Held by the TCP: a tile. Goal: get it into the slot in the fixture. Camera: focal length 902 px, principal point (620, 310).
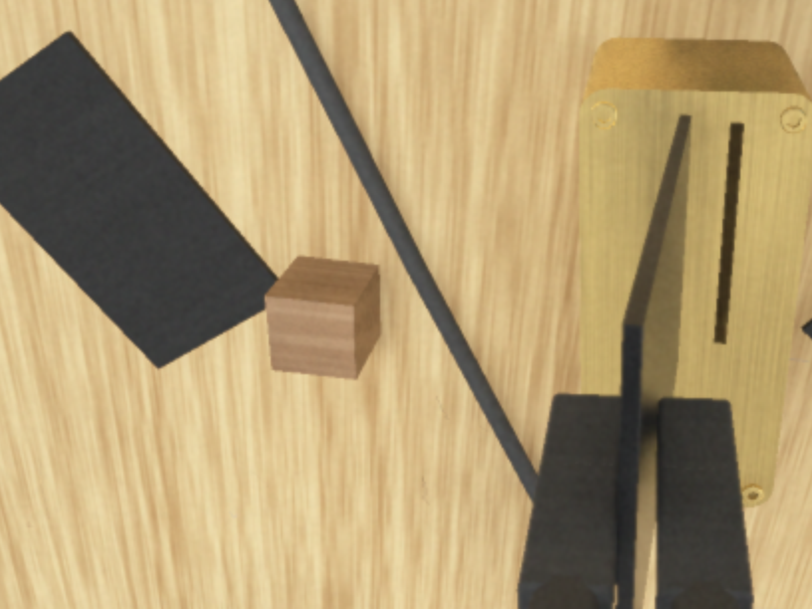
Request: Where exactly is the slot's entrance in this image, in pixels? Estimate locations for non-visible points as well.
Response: (728, 240)

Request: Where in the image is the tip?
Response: (679, 244)

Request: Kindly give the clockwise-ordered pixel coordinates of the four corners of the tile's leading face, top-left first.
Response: (679, 114), (691, 115), (678, 359), (667, 358)

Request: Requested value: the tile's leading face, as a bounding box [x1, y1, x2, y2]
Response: [667, 114, 691, 359]

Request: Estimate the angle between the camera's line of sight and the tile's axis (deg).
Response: 22°

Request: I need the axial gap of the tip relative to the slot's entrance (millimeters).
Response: 18 mm

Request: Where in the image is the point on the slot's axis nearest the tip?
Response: (733, 276)

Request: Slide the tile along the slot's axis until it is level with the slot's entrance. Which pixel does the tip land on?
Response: (677, 210)

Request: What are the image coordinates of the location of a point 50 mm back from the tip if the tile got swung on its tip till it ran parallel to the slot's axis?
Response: (684, 377)

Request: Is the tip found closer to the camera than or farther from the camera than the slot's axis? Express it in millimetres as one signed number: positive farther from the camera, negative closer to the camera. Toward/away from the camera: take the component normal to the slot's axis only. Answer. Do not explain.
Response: -9

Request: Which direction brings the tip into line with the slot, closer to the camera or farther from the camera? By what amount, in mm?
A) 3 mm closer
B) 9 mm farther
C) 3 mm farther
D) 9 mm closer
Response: B

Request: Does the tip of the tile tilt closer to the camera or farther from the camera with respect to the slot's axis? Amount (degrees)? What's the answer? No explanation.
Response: Farther, 3°

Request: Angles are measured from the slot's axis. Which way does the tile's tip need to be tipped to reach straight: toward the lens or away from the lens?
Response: Toward the lens, by 3°.

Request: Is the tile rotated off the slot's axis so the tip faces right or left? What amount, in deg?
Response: Right, 5°

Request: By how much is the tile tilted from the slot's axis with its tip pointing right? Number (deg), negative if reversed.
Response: +5
